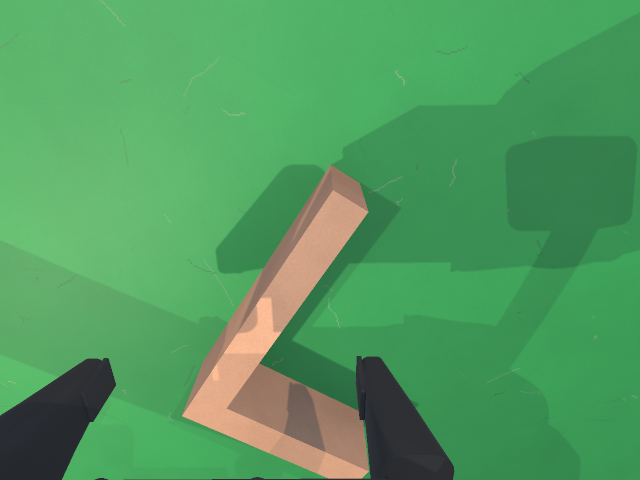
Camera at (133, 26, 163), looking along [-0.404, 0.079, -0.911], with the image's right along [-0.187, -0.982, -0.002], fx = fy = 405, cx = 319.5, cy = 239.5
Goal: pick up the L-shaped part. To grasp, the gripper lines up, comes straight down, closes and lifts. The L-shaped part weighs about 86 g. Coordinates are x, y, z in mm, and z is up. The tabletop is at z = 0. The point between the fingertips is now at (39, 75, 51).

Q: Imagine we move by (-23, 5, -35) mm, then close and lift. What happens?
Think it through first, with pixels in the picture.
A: Open fingertips: (158, 357) and (347, 355)
Their height above the table: 16 mm
Way in: clear.
The fingers overlap it by 18 mm from their tips.
Width at the pads: 22 mm
Once gripped, the pads press on it head-on.
Weight: about 86 g
Center of mass: (279, 351), 23 mm horizontally from the middle of where it's gripped
The pads can hold that.
Answer: It's held firmly, and lifts cleanly.

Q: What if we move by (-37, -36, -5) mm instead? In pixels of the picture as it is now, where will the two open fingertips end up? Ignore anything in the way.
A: (241, 420) and (459, 419)

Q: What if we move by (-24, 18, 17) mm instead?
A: (68, 466) and (319, 465)

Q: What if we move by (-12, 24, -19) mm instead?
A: (91, 370) and (299, 368)

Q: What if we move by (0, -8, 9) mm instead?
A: (122, 387) and (382, 385)

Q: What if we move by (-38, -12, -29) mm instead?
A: (201, 387) and (390, 386)

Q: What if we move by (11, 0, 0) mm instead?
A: (100, 345) and (351, 343)

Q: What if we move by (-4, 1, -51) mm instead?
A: (164, 301) and (346, 299)

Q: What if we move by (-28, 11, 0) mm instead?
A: (114, 430) and (338, 429)
